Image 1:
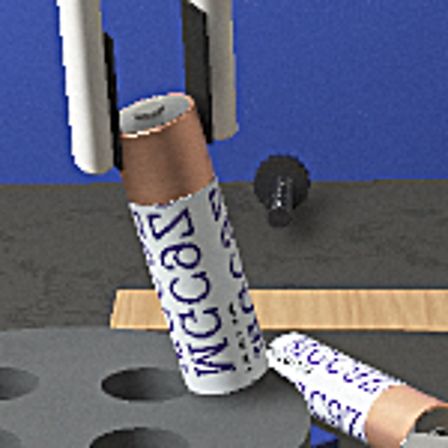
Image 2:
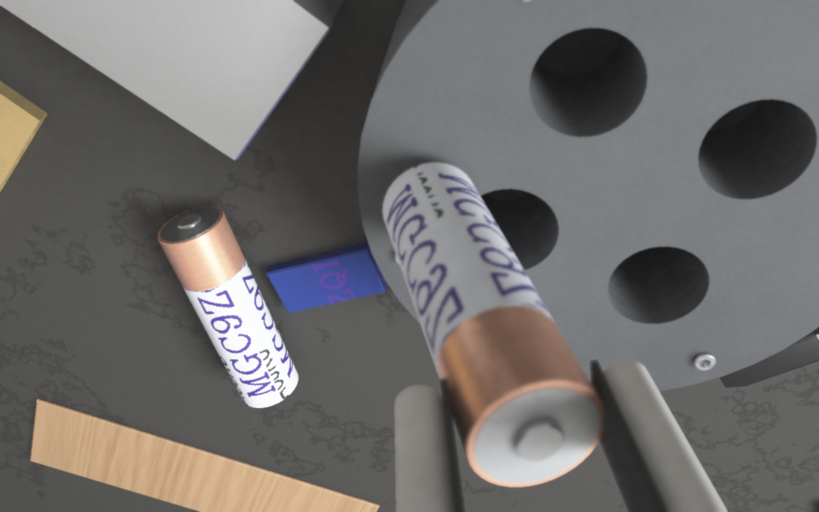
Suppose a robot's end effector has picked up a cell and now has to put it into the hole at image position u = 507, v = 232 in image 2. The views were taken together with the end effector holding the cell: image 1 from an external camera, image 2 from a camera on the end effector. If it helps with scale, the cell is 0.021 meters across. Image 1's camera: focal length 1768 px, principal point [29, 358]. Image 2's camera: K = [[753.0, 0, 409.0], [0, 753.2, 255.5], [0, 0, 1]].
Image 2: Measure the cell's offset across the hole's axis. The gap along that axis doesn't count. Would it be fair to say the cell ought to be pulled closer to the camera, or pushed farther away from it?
pushed
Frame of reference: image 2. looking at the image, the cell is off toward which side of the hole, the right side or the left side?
the left side
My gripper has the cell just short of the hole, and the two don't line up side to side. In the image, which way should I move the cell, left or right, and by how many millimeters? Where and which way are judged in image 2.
Right, 18 mm
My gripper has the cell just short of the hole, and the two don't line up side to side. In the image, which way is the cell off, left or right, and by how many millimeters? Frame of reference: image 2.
Left, 18 mm
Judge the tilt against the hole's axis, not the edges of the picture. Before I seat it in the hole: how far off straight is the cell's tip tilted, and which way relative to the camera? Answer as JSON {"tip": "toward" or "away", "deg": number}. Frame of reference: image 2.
{"tip": "away", "deg": 2.6}
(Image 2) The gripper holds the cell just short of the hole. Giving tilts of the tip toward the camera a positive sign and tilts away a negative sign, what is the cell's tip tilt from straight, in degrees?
-2.6°
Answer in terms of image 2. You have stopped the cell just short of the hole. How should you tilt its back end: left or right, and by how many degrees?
Left, 16.7°
